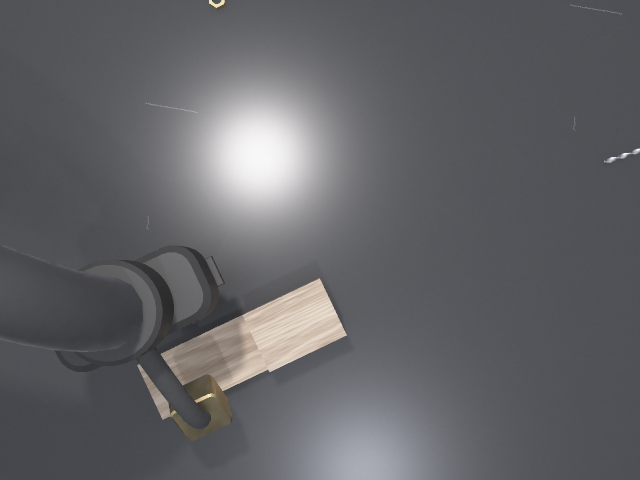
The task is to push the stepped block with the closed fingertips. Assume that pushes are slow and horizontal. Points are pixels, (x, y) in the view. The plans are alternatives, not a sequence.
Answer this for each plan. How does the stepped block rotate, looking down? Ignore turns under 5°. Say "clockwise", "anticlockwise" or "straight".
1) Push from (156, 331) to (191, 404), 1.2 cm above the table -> anticlockwise
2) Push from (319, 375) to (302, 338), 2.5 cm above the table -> anticlockwise
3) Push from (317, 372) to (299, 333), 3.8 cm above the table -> anticlockwise
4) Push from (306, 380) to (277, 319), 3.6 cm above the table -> anticlockwise
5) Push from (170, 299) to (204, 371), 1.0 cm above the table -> anticlockwise
